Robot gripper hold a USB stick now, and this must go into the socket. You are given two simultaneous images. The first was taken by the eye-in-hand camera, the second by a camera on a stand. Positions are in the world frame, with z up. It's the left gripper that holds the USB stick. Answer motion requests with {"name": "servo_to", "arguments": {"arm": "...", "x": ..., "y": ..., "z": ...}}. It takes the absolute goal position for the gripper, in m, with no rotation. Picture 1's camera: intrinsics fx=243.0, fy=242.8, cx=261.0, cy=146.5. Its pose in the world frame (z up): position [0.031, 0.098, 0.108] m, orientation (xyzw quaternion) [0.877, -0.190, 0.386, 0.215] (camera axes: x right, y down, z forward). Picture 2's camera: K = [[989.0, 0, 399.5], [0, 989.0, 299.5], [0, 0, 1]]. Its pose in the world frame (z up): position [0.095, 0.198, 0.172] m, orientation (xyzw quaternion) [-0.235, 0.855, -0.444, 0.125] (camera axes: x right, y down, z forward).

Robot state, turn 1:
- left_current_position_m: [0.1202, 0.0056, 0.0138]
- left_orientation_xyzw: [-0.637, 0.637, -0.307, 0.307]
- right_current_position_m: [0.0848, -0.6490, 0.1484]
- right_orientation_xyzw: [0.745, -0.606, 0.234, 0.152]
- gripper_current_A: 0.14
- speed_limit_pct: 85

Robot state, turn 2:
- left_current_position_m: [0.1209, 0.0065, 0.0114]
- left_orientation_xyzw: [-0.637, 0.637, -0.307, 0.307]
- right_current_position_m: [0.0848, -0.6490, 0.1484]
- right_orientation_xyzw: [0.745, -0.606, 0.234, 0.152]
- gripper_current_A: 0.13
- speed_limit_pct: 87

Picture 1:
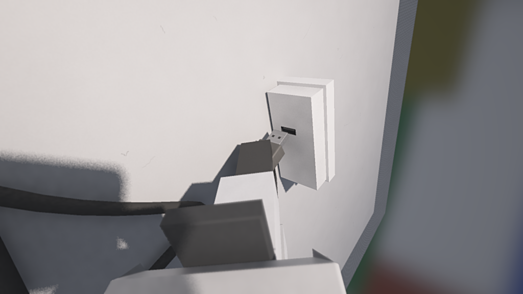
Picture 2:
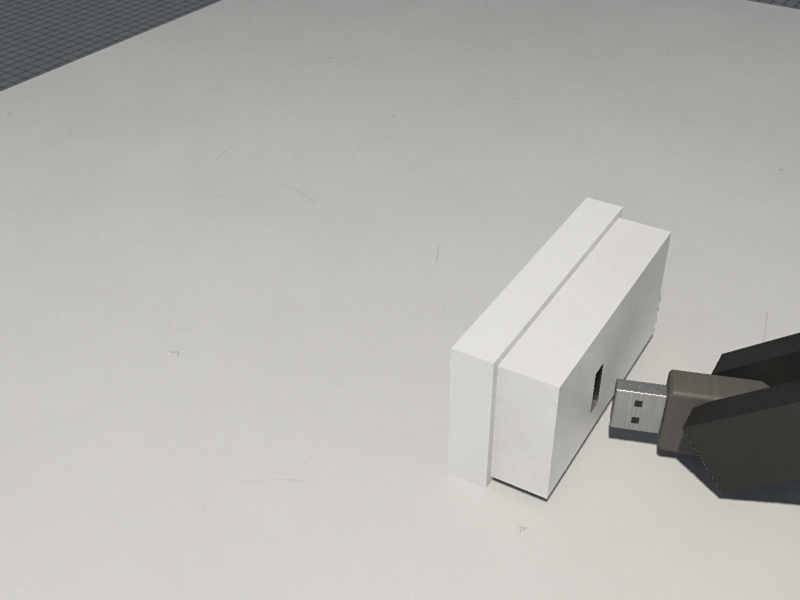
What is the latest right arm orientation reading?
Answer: [0.745, -0.606, 0.234, 0.152]

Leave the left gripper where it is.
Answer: {"name": "servo_to", "arguments": {"arm": "left", "x": 0.1209, "y": 0.0065, "z": 0.0114}}

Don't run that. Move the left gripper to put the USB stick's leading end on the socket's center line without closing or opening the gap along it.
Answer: {"name": "servo_to", "arguments": {"arm": "left", "x": 0.1209, "y": 0.0065, "z": 0.0140}}
